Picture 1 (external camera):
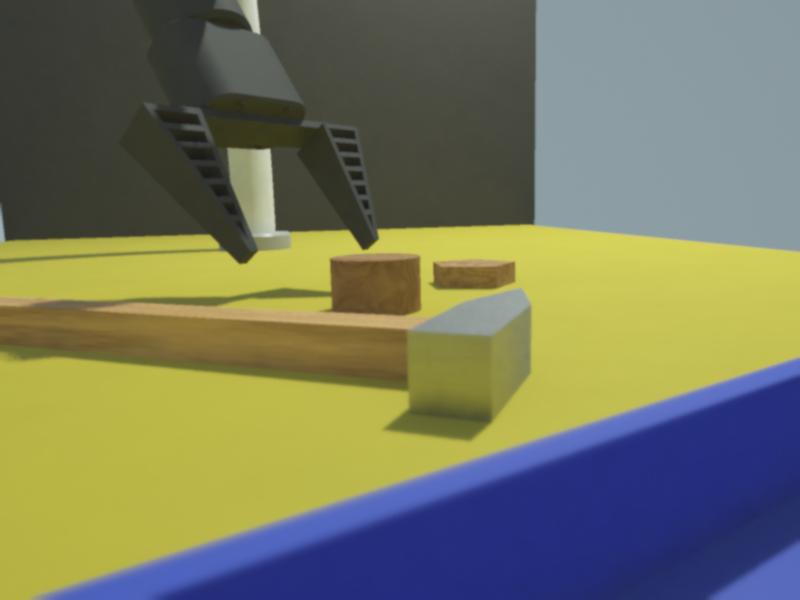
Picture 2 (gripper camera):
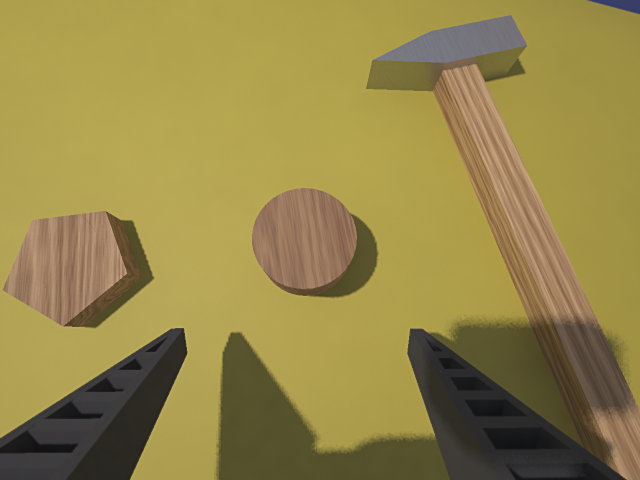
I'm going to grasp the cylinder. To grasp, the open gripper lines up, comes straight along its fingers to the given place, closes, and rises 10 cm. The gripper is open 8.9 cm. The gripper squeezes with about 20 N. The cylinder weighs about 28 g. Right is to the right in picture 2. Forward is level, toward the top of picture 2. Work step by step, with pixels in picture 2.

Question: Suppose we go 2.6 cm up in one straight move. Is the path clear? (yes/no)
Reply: Path of the gripper's tip: [298, 340] to [294, 342]
Height above the table: 2.9 cm to 5.5 cm
Nothing is in the way.
Answer: yes
